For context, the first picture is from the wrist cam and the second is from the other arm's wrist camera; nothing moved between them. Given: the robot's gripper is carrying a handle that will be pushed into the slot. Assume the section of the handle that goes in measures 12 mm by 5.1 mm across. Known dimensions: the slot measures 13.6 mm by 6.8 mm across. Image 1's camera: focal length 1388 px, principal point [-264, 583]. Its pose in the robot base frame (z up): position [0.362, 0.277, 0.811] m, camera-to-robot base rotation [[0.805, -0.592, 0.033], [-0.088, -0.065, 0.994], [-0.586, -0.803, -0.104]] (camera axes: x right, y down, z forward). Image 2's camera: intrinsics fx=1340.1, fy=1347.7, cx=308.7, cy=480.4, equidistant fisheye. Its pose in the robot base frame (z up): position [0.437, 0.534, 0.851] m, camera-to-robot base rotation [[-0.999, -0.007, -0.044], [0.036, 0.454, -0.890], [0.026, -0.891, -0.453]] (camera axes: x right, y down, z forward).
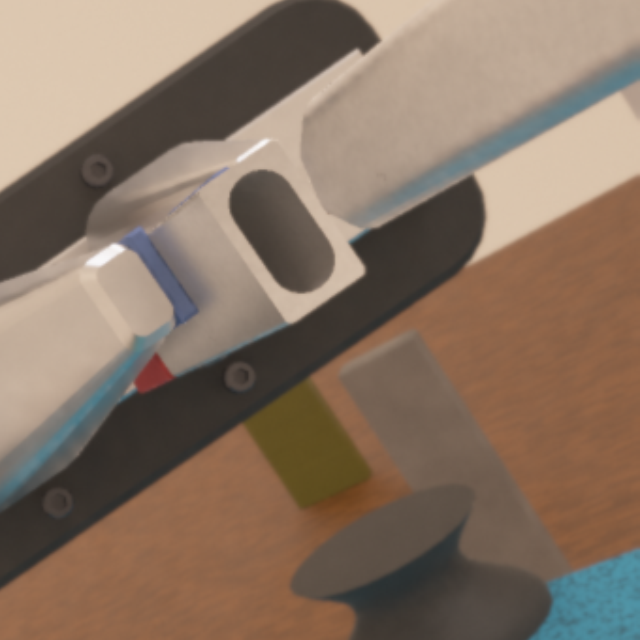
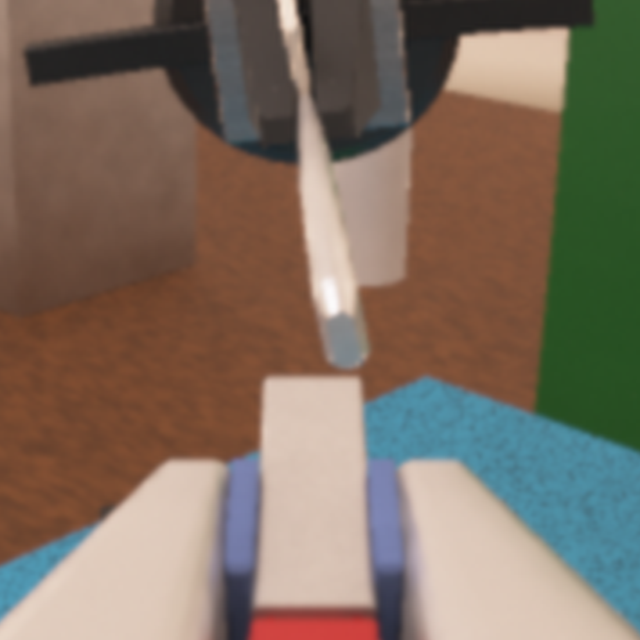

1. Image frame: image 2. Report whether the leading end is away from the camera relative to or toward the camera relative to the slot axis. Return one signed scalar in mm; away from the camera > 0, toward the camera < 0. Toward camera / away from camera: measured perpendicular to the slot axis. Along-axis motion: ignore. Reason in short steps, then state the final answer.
Image 2: leading end at [343, 339], slot at [313, 448]
Image 1: leading end at [327, 175], slot at [281, 231]
Let g be the gap along the axis, d the offset away from image 2's camera, and s the offset to the right in image 2
s ≈ 3.6 mm
In image 2 it looks 12.3 mm out along the axis: 0.52 g - 0.85 d + 0.02 s = 12.3
In image 1 it looks -1.9 mm across the axis (down is positive): 1.0 d = -1.9
Solving: g = 20.4 mm, d = -1.9 mm
So: -1.9
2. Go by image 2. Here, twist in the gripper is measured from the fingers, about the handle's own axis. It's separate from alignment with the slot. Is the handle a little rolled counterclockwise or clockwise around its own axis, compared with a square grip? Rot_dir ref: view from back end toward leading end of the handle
Clockwise
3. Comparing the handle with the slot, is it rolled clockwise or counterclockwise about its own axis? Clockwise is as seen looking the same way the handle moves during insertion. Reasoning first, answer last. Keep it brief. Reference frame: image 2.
Across its leading end, its midline runs from [330, 342] to [357, 336]
Matched to the slot, that would run from [330, 339] to [357, 339]
So it's rolled about 11° clockwise
So: Clockwise
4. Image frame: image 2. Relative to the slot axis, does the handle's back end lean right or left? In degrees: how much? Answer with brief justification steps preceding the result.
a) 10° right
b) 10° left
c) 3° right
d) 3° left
Leading end at [343, 339]
50 mm back along its center line: [319, 186]
If it were straight, that would be at [336, 185]
The difference has a component of 16.2 px left
At about 6.81 px/mm, that's 16.2 / 6.81 = 2.4 mm
Its back end leans asin(2.4 / 50) = 3° that way, so its leading end points right
So: d
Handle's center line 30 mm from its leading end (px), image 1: [546, 25]
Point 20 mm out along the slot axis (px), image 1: [373, 172]
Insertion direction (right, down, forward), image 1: [0.00, 0.00, 1.00]
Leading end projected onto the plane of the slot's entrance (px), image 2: [348, 430]
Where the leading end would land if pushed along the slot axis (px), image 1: [240, 234]
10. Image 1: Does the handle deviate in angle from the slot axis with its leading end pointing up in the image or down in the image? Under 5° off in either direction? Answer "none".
none
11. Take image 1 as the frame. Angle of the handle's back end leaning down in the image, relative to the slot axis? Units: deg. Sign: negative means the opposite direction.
-1
